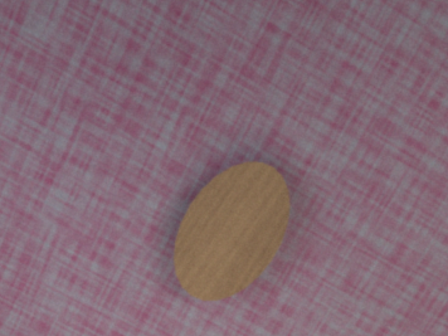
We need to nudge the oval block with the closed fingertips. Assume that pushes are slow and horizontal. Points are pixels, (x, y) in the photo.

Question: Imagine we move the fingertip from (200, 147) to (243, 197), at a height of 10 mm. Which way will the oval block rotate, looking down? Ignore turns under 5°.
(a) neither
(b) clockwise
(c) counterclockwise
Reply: b
